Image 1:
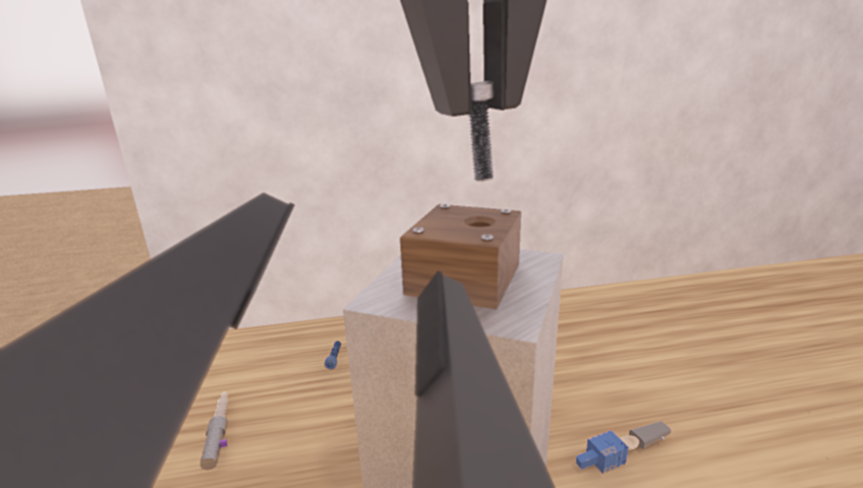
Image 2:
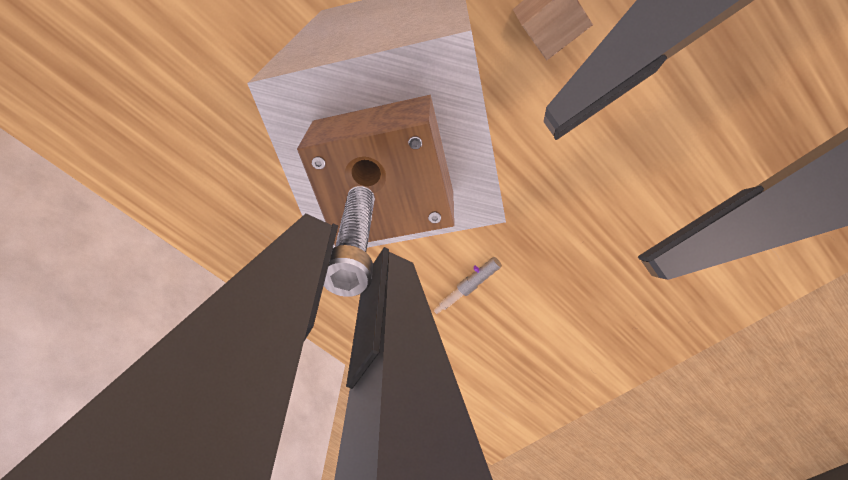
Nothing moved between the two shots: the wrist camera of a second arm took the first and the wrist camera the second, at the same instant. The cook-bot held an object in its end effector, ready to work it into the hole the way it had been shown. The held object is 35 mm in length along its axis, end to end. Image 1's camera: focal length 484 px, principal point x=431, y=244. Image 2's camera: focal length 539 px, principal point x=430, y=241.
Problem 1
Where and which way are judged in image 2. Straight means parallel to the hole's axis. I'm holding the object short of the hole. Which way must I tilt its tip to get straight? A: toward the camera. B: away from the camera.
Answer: B
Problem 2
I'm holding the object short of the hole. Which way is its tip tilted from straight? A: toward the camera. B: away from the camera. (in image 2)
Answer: A
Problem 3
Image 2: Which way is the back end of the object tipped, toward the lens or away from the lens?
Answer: Away from the lens
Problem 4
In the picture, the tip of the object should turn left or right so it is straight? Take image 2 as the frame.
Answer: right
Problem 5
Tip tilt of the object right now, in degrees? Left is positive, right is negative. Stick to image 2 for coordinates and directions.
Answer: +2°
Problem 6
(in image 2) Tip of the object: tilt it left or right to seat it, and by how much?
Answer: Right by 2°
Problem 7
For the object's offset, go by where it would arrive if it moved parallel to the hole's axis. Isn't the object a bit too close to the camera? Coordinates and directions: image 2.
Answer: Yes
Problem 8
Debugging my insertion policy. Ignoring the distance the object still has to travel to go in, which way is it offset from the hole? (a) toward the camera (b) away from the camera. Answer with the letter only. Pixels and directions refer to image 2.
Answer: a
